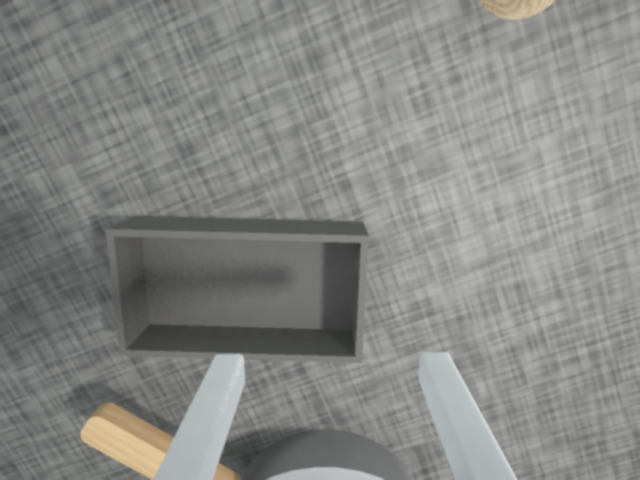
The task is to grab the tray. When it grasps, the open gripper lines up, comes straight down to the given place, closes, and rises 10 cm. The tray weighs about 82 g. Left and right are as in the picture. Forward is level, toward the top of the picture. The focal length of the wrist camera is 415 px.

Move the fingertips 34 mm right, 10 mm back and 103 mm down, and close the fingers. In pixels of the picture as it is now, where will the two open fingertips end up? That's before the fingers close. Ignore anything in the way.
(330, 292) and (436, 291)

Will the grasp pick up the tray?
Yes
